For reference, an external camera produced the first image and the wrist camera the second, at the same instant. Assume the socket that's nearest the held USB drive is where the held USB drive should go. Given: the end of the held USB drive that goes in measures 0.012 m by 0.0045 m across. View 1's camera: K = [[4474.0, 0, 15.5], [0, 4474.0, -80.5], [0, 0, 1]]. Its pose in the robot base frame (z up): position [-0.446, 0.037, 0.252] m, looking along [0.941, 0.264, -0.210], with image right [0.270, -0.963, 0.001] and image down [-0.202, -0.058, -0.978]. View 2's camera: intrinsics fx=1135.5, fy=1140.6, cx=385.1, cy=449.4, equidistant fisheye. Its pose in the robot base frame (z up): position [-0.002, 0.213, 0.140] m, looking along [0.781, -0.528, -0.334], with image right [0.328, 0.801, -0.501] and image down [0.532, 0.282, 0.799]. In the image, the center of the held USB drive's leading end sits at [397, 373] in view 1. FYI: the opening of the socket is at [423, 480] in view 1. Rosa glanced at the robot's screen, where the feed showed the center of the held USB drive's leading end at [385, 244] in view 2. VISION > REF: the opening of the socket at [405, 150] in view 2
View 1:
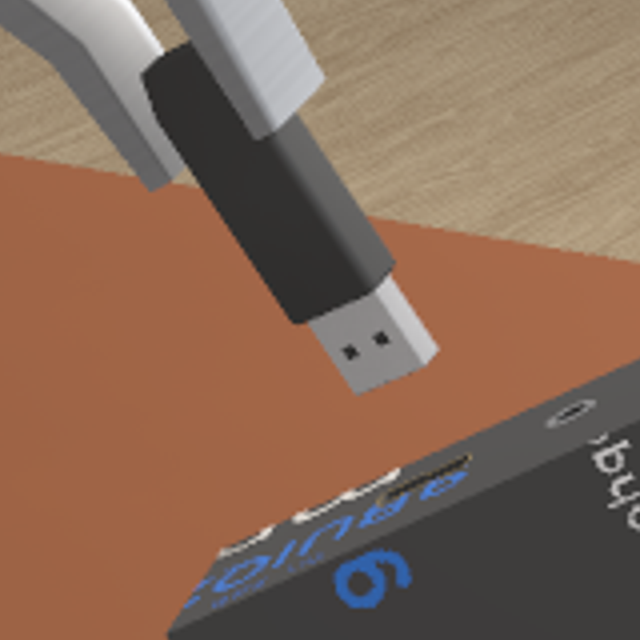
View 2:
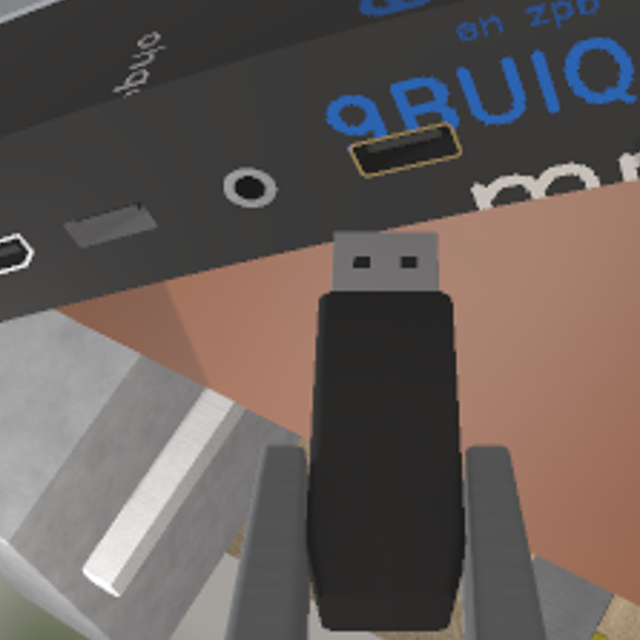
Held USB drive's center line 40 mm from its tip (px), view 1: [224, 113]
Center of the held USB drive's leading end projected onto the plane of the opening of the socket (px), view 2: [389, 169]
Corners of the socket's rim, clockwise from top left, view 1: [384, 493], [470, 454], [463, 466], [377, 506]
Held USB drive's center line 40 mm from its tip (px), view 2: [385, 523]
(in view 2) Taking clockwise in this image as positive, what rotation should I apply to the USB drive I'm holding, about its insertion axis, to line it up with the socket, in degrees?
-19°
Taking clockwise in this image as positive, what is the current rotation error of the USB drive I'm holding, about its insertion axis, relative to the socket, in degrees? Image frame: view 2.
+19°
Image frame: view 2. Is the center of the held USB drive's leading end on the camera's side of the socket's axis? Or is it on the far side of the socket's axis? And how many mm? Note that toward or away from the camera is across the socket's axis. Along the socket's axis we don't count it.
Far side, 3.3 mm
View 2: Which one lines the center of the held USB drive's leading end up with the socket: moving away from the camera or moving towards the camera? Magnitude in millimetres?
Towards, 3.3 mm
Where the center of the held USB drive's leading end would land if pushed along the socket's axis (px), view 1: [447, 464]
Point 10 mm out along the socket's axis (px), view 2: [403, 206]
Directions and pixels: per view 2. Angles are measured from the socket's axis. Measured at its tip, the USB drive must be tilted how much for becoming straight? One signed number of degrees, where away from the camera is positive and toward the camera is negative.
-6°
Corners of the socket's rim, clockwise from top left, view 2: [351, 147], [448, 124], [459, 153], [365, 175]
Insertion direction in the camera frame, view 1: [0.48, 0.88, 0.05]
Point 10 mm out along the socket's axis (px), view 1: [386, 411]
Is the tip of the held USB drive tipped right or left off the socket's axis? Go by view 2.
Left
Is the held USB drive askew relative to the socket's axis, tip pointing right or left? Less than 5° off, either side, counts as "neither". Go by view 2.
neither
